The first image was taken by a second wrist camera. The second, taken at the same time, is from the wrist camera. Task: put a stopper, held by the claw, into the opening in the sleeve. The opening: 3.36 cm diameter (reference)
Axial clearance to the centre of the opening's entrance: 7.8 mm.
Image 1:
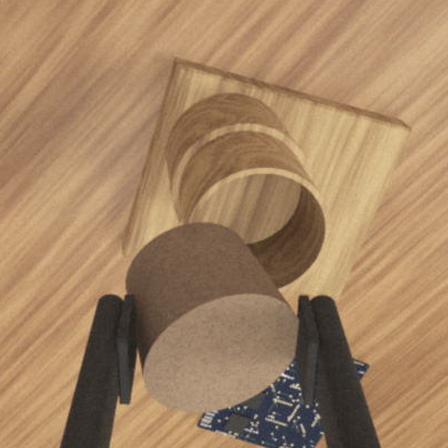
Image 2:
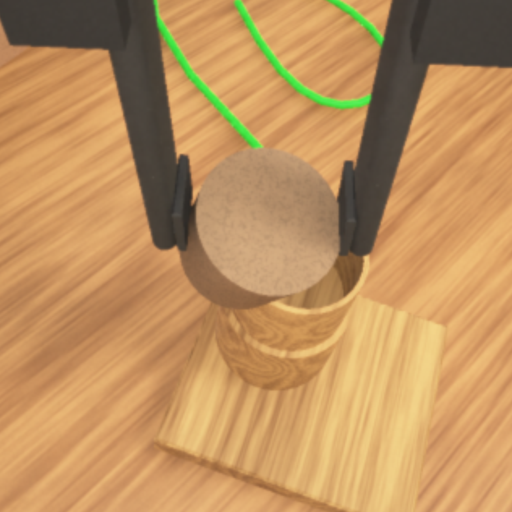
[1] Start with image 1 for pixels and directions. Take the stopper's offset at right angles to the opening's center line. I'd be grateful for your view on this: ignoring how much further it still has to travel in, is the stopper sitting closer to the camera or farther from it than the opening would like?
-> farther

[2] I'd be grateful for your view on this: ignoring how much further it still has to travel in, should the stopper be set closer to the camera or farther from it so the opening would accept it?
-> closer

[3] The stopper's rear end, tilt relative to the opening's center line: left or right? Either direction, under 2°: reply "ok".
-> right

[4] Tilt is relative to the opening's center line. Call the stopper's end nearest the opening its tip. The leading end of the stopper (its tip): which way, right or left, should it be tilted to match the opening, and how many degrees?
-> Right, 9°

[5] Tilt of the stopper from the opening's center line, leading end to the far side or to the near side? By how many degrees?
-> near side, 14°

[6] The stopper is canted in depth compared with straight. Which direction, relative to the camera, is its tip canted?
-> Toward the camera

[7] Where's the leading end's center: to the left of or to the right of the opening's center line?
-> left
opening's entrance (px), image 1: (259, 235)
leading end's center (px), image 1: (188, 274)
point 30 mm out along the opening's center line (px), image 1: (285, 303)
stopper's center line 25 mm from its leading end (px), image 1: (222, 352)
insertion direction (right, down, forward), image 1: [-0.10, -0.40, 0.91]
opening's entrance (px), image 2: (304, 251)
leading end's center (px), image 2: (238, 249)
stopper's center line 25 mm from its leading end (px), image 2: (270, 220)
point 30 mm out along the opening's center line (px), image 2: (325, 192)
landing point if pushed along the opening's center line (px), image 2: (235, 263)
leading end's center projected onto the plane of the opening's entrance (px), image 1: (185, 257)

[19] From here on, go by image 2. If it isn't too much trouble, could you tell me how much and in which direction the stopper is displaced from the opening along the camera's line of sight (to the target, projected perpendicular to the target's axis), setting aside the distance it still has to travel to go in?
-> 9 mm toward the camera

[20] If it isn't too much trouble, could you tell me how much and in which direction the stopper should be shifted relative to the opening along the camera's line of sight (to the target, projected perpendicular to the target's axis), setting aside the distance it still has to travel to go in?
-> 9 mm away from the camera
